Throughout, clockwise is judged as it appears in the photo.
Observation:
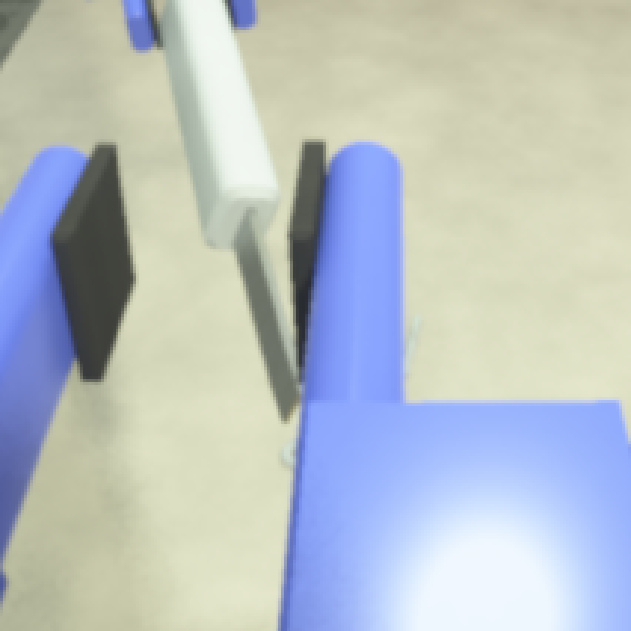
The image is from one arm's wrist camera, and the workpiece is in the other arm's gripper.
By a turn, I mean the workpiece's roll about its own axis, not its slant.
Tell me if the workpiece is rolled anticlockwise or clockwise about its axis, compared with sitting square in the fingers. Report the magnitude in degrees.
25.8° clockwise
